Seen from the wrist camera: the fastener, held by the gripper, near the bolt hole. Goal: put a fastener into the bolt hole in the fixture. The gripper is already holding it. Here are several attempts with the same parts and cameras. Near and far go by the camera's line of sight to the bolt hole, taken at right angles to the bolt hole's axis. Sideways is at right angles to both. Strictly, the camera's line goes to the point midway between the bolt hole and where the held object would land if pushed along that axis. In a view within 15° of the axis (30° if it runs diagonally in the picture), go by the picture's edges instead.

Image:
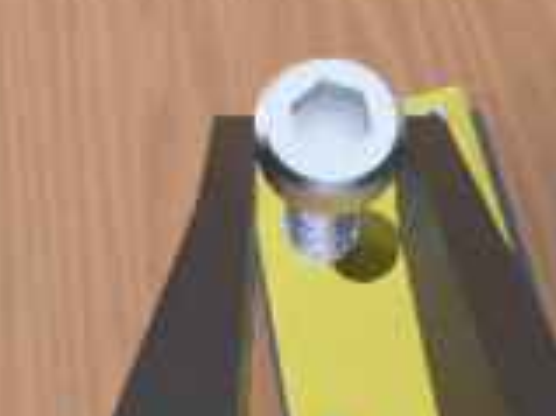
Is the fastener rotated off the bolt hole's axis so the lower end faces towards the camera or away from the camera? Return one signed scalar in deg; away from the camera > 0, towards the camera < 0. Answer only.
4
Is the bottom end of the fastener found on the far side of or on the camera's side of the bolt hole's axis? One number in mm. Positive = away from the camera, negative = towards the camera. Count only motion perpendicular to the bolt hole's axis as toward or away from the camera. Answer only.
-1
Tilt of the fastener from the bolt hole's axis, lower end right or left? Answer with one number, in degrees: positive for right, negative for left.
-10

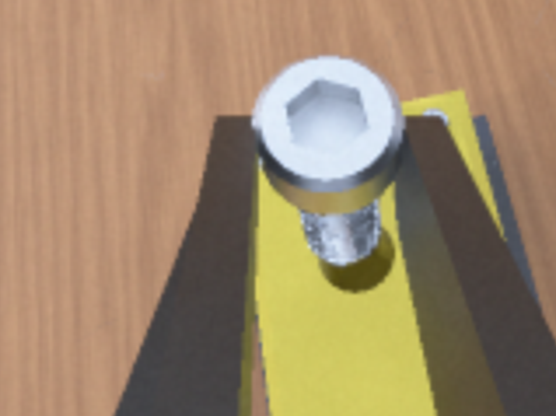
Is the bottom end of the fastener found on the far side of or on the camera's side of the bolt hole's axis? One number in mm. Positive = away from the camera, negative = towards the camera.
0
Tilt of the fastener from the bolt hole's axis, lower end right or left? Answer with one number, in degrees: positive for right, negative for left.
-5

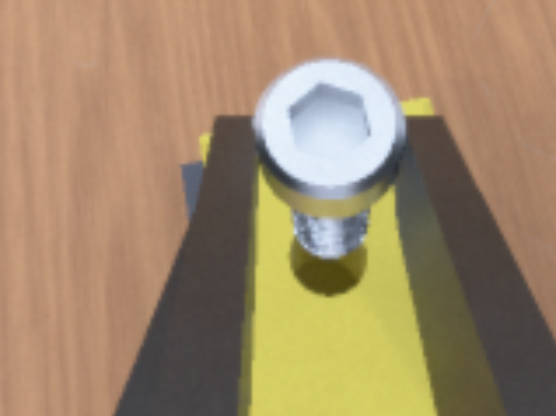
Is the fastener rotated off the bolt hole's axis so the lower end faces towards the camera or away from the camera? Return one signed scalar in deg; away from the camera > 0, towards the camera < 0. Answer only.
2
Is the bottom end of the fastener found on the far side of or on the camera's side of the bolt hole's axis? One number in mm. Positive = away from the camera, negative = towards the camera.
2
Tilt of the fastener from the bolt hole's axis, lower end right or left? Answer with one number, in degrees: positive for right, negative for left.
2

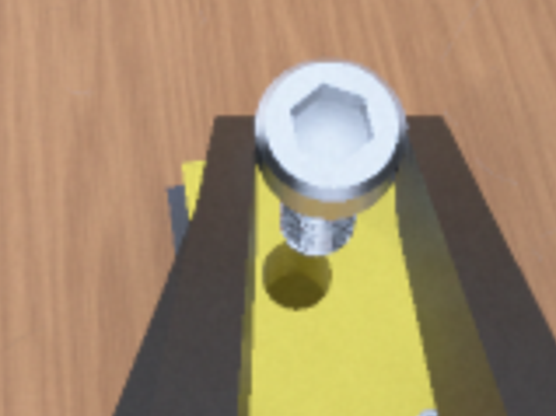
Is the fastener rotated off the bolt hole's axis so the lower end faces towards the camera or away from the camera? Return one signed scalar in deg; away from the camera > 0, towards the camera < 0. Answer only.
2
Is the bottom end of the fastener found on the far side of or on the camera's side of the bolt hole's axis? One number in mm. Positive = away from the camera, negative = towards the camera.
-1
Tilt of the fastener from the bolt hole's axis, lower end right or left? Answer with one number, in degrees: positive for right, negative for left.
-1

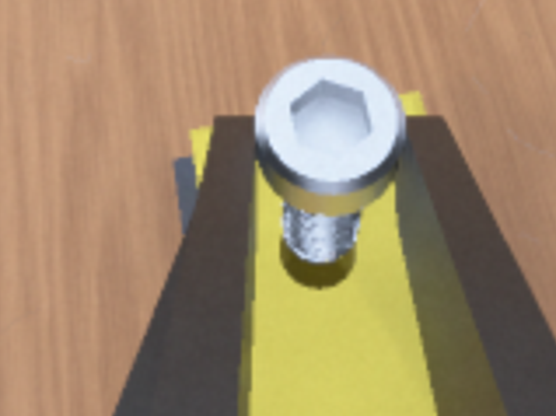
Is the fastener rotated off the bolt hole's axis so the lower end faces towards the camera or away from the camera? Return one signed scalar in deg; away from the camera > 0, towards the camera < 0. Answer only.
0
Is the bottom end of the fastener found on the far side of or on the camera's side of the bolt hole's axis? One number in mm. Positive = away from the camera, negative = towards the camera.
0
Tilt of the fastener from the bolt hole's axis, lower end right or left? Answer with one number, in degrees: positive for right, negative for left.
0

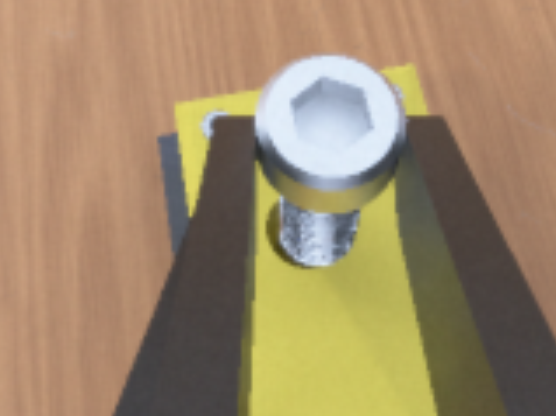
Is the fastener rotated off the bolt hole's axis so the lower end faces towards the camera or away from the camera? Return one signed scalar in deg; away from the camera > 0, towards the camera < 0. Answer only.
-2
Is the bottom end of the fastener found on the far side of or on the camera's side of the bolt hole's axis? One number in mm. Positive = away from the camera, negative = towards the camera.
-1
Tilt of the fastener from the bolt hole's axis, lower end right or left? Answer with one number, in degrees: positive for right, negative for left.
-1

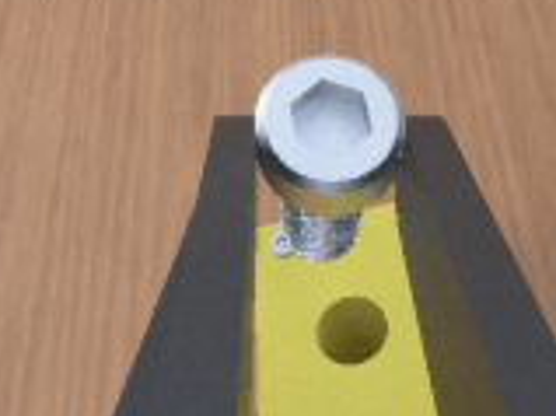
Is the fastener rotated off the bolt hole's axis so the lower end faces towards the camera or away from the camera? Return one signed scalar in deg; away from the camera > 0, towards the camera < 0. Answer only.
18
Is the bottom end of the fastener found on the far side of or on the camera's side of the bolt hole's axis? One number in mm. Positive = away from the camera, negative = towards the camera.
-1
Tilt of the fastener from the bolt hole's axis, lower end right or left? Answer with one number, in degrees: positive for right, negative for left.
-9

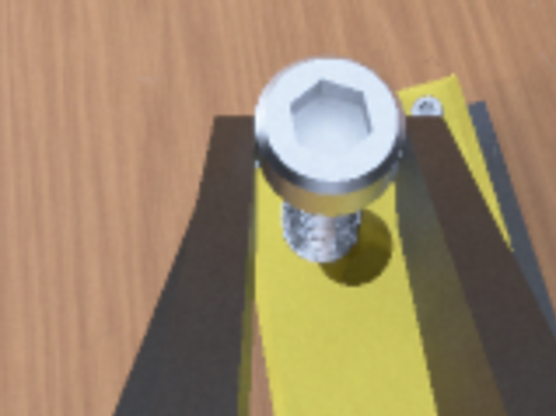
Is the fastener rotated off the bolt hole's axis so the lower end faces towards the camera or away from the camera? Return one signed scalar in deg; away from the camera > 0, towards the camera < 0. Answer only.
7
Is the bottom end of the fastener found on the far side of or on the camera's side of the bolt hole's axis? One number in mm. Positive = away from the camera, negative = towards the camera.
2
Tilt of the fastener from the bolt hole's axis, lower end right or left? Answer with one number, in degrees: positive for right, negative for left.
-12
